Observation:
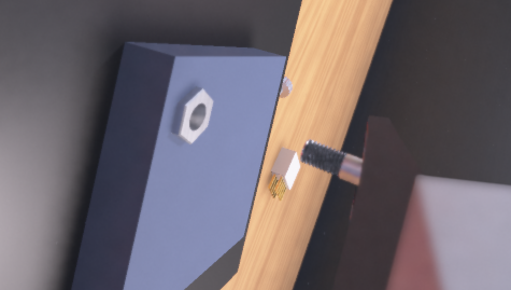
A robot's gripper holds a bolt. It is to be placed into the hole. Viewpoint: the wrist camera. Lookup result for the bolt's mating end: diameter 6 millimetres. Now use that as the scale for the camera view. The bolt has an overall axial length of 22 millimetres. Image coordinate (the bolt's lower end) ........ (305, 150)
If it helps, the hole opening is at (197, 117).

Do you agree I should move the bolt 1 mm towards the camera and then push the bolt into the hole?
Not yet. That move goes the wrong way. Swing the bolt's tail end 3° up in the image, pivoting on its tip. Shift the bolt 1 mm away from the camera. Then guide it straight in.
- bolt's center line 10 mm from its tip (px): (343, 165)
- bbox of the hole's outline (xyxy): [189, 103, 206, 130]
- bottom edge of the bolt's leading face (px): (300, 161)
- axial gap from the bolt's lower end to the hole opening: 30 mm
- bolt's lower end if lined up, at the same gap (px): (305, 152)
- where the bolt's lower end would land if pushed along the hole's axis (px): (197, 115)
